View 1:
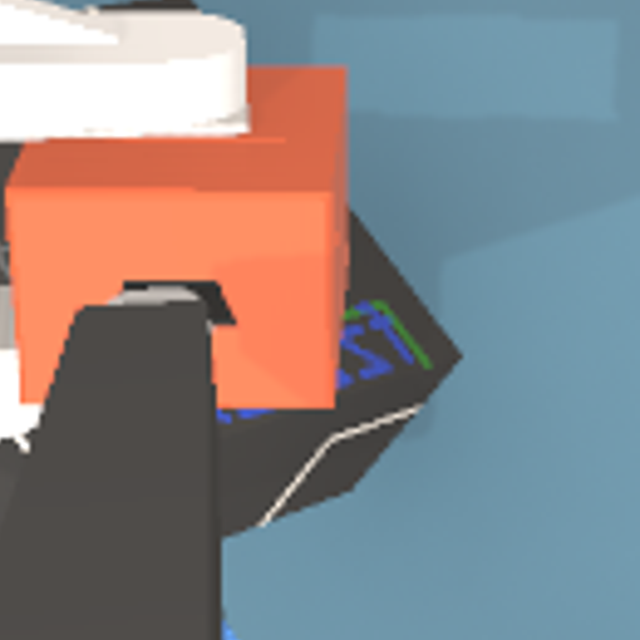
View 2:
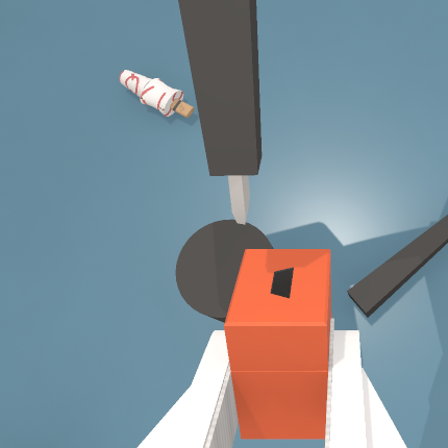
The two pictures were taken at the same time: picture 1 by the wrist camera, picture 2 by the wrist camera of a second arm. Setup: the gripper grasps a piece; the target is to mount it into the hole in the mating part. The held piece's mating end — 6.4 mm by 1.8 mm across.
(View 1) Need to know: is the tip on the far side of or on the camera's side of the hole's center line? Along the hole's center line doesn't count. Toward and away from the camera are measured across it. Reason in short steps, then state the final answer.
View 1: tip at (155, 298), hole at (172, 303)
View 2: tip at (242, 218), hole at (282, 282)
Let g be the gap along the axis, d the offset away from view 1's camera, and s the offset to the right in view 1
s ≈ -1.0 mm
In view 1 it looks -0.1 mm out along the axis: 0.4 g + 0.92 d + 0.01 s = -0.1
In view 2 it looks 9.3 mm out along the axis: 0.81 g - 0.23 d + 0.54 s = 9.3
Solving: g = 10.8 mm, d = -4.8 mm
Final answer: camera's side
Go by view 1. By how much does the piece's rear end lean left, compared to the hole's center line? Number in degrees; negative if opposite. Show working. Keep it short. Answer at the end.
Tip at (155, 298)
30 mm back along its center line: (120, 557)
If it were straight, that would be at (87, 558)
The difference has a component of 31.4 px right
At about 22.37 px/mm, that's 31.4 / 22.37 = 1.4 mm
Its rear end leans asin(1.4 / 30) = 3° that way, so its tip points left
Final answer: -3
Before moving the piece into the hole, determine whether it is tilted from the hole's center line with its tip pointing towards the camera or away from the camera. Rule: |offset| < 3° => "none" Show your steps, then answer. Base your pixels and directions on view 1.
Tip at (155, 298)
30 mm back along its center line: (120, 557)
If it were straight, that would be at (87, 558)
The difference has a component of 8.1 px towards the camera
At about 19.4 px/mm, that's 8.1 / 19.4 = 0.4 mm
Its rear end leans asin(0.4 / 30) = 1° that way, so its tip points away from the camera
Final answer: none
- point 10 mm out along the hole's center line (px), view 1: (155, 373)
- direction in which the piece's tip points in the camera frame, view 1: [-0.04, -0.46, 0.89]
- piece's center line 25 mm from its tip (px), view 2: (222, 27)
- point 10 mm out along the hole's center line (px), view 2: (277, 224)
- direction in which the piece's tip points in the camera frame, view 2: [-0.01, 0.86, 0.50]
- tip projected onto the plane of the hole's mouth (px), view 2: (249, 280)
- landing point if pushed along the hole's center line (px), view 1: (174, 226)
